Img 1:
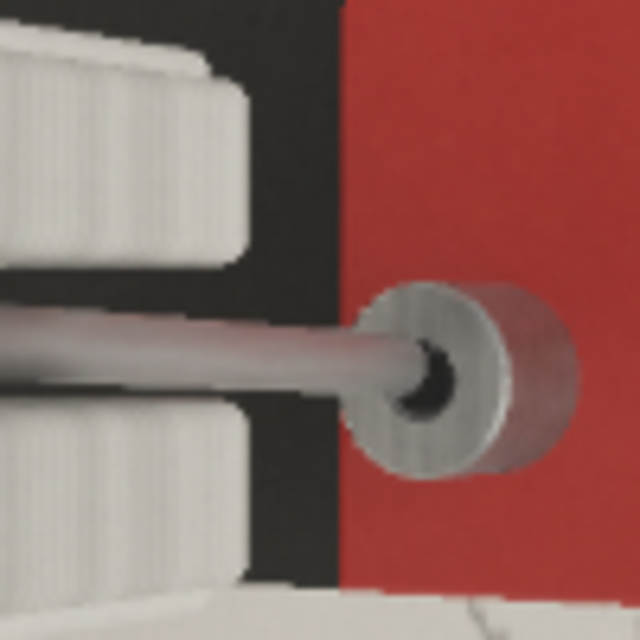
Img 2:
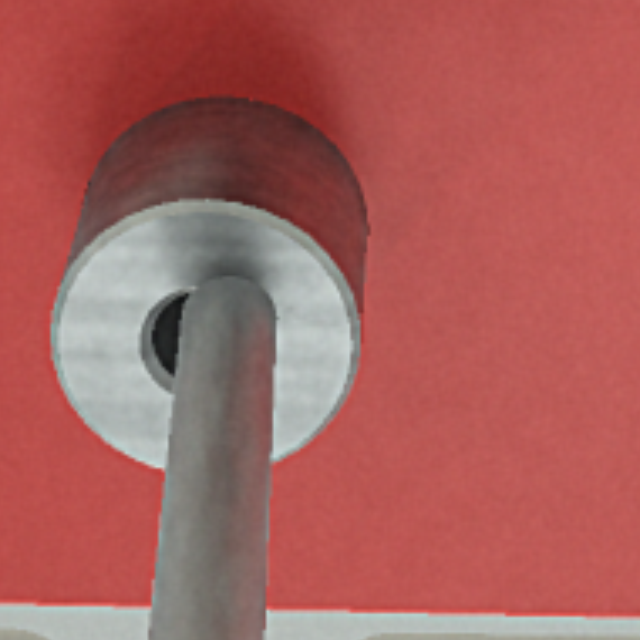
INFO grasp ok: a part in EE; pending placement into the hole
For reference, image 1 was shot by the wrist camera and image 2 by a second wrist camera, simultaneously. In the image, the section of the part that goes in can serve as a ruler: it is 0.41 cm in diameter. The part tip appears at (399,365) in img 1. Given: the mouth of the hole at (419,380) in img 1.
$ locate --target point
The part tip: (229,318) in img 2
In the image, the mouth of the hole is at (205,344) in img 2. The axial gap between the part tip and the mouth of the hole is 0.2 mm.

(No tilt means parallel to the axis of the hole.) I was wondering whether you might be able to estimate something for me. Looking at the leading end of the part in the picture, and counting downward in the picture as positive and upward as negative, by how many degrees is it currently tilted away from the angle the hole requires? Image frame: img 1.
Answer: +2.1°

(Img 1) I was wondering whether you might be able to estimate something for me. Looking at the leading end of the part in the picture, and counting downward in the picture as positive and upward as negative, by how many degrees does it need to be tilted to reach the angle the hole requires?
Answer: -2.1°

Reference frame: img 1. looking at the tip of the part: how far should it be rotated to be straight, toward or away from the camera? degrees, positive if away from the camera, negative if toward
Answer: -1.7°

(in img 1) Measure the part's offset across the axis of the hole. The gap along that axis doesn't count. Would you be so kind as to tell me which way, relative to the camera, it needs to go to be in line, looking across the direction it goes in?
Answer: Toward the camera
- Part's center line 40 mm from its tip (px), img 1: (58,345)
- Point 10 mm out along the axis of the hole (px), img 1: (344,383)
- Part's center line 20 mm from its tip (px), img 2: (208,606)
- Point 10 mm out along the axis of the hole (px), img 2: (184,470)
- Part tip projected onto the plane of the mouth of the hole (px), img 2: (229,315)
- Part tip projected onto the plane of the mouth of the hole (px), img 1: (401,365)

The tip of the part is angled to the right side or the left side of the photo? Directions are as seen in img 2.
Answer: It is angled to the left side.

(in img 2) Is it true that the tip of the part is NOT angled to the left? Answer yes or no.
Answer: no
